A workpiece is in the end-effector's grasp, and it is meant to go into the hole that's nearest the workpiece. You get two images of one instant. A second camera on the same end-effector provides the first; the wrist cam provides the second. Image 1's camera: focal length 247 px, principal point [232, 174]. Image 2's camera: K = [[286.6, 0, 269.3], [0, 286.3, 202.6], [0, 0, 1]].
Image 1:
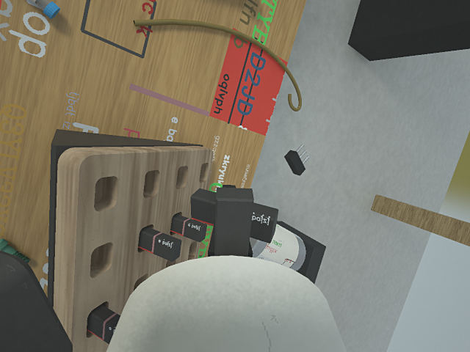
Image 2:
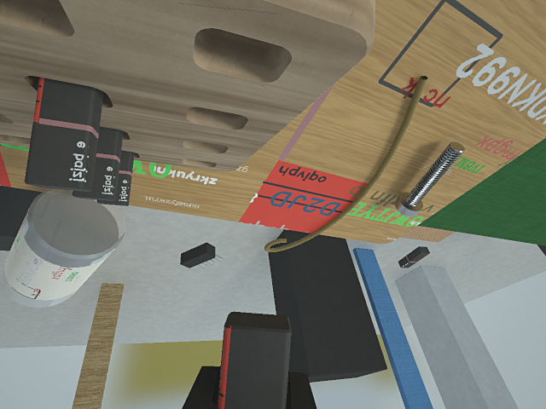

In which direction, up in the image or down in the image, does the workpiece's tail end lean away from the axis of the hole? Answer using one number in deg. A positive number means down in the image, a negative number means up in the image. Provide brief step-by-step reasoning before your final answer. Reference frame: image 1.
Tip at [195, 203]
30 mm back along its center line: [247, 218]
If it were straight, that would be at [246, 219]
The difference has a component of 1.2 px up in the image
At about 2.01 px/mm, that's 1.2 / 2.01 = 0.6 mm
Its tail end leans asin(0.6 / 30) = 1° that way, so its tip points down in the image
Final answer: -1
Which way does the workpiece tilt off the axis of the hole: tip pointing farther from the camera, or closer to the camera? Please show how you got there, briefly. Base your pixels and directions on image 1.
Tip at [195, 203]
30 mm back along its center line: [247, 218]
If it were straight, that would be at [246, 219]
The difference has a component of 0.7 px farther from the camera
At about 0.54 px/mm, that's 0.7 / 0.54 = 1.3 mm
Its tail end leans asin(1.3 / 30) = 2° that way, so its tip points closer to the camera
Final answer: Closer
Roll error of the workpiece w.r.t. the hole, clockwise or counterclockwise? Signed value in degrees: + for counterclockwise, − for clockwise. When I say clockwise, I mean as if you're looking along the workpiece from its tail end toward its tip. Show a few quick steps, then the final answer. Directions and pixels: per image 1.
Across its tip, its midline runs from [195, 192] to [195, 214]
Matched to the hole, that would run from [197, 190] to [193, 215]
So it's rolled about 18° counterclockwise
Final answer: 18
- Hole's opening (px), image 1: [106, 193]
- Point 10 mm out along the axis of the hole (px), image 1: [118, 197]
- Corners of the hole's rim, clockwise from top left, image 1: [95, 178], [118, 175], [116, 206], [93, 213]
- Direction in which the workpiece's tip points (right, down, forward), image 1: [-0.92, -0.22, 0.32]
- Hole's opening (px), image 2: [241, 59]
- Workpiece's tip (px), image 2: [258, 320]
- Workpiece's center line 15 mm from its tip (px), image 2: [253, 384]
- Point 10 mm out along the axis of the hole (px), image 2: [238, 100]
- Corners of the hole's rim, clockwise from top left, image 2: [196, 22], [298, 51], [273, 85], [191, 67]
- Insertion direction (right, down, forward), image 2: [0.06, -0.99, 0.09]
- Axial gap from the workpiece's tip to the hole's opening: 60.9 mm
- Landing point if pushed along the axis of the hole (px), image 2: [274, 77]
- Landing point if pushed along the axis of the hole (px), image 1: [113, 177]
